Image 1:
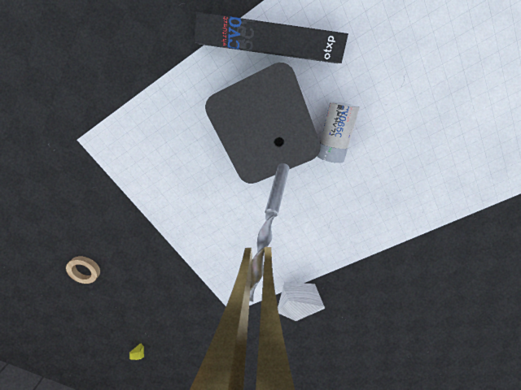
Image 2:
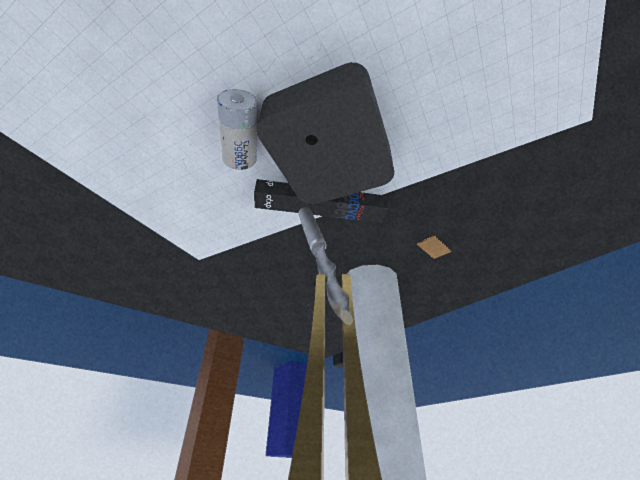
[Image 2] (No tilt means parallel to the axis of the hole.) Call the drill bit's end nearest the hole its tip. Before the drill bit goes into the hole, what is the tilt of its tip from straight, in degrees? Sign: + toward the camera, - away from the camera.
-25°

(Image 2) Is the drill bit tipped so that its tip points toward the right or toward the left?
Its tip points toward the left.

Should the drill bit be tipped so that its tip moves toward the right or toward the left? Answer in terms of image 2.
Its tip should move toward the right.

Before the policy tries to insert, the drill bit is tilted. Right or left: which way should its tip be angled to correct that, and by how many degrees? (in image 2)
Right, 11 degrees

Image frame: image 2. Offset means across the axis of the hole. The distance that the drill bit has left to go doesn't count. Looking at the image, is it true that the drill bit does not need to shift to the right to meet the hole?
No

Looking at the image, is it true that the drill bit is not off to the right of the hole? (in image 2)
Yes
